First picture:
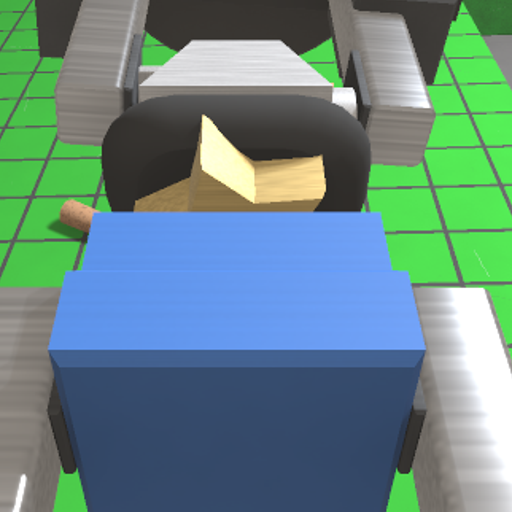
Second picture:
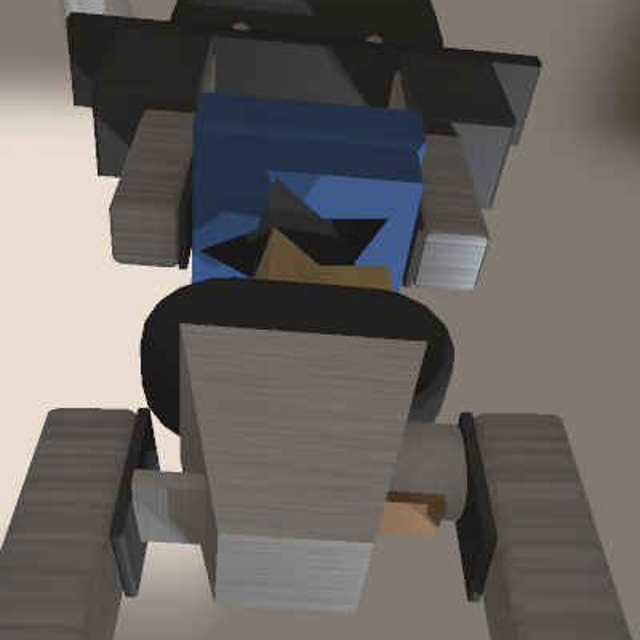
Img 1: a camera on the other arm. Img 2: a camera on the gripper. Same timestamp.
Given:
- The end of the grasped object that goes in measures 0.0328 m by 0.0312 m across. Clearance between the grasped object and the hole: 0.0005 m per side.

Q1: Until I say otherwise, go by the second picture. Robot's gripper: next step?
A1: It's lined up and straight, so push it straight in.
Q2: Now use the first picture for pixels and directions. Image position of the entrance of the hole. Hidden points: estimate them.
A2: (236, 300)
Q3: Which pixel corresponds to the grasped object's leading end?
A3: (236, 241)
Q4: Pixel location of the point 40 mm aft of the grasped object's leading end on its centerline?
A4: (236, 94)
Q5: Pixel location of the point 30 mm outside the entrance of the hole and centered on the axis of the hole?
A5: (236, 166)
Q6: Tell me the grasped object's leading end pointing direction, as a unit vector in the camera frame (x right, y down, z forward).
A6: [0.00, 0.60, -0.80]
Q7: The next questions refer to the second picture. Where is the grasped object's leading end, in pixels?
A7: (297, 302)
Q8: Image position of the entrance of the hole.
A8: (299, 258)
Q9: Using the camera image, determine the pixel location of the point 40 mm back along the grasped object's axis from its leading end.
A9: (292, 516)
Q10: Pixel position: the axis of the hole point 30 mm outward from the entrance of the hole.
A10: (296, 385)
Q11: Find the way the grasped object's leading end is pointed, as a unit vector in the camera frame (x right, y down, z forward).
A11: [0.01, -0.60, 0.80]
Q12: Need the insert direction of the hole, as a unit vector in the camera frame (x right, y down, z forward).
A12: [0.01, -0.60, 0.80]
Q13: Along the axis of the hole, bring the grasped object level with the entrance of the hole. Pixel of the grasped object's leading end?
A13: (298, 259)
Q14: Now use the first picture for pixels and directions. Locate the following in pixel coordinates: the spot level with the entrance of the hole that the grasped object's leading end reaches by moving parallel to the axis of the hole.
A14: (236, 299)
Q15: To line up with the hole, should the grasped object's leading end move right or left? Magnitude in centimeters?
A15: Right, 0.01 cm
